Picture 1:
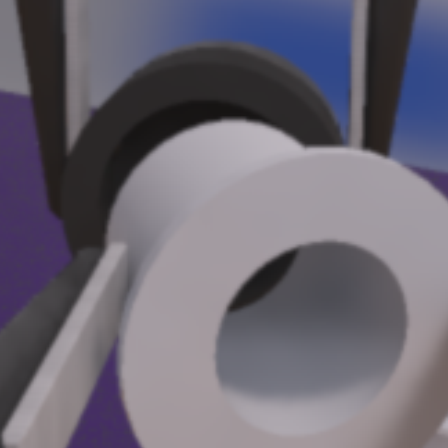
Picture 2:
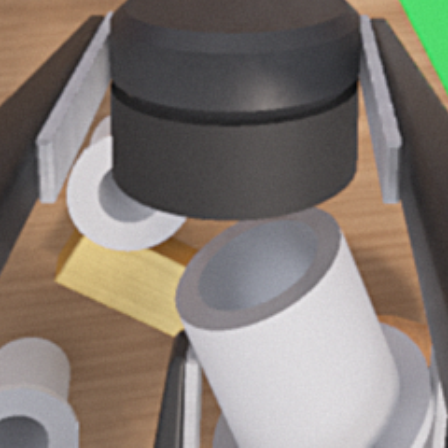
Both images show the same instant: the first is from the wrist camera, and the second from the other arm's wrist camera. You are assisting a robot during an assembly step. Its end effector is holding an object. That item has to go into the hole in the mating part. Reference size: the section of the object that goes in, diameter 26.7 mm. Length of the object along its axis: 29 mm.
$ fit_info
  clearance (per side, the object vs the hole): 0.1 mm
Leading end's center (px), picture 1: (223,234)
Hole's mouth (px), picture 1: (206,204)
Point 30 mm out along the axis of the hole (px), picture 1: (179,279)
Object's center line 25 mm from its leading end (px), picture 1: (299,322)
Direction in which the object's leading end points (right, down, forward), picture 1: [-0.42, -0.20, 0.88]
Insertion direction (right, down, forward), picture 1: [-0.07, -0.13, 0.99]
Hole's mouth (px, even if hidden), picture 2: (235,159)
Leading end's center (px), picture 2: (257,262)
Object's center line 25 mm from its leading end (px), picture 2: (315,397)
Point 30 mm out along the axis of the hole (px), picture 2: (234,347)
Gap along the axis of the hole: 15.8 mm
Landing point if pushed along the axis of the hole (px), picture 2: (258,161)
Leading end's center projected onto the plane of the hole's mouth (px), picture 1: (233,200)
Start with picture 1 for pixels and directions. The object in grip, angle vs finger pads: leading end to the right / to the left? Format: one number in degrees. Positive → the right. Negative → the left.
-24
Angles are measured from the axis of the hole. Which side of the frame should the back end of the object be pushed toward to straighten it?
Left
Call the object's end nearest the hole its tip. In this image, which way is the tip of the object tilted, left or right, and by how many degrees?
Left, 22 degrees
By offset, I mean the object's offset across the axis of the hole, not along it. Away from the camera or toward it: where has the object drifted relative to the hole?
Toward it
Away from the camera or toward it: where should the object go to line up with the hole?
Away from it
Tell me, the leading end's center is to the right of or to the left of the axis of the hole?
Right
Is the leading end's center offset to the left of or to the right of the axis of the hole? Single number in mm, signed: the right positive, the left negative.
+3.1
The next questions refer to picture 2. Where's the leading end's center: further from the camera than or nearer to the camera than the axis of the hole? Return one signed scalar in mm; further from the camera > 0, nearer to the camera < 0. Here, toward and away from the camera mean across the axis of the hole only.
-0.9
